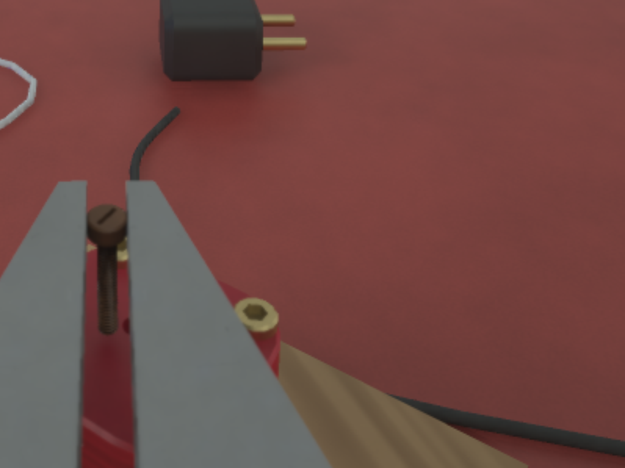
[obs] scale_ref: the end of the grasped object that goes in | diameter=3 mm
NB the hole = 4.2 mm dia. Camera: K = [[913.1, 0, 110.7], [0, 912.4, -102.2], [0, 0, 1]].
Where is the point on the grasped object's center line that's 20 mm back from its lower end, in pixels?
[106, 216]
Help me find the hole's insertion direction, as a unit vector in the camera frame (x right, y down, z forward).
[0.00, 0.96, 0.29]
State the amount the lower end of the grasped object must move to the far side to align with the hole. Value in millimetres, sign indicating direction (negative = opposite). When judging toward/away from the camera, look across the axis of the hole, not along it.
2.4
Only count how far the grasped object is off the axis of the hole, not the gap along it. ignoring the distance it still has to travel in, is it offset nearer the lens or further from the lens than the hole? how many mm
nearer the lens, 2.4 mm
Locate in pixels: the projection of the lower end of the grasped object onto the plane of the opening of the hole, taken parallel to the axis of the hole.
[107, 337]
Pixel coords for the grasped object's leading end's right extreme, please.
[118, 328]
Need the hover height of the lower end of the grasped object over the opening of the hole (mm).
1.7 mm
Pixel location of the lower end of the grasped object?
[107, 328]
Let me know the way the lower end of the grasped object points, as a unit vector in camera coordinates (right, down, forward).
[0.01, 0.94, 0.35]
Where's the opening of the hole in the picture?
[136, 325]
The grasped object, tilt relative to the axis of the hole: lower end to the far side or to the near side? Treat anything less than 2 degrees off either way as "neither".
Far side
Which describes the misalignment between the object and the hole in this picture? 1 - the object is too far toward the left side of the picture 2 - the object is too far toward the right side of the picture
1
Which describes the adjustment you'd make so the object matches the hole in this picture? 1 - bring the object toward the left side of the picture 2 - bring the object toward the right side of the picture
2
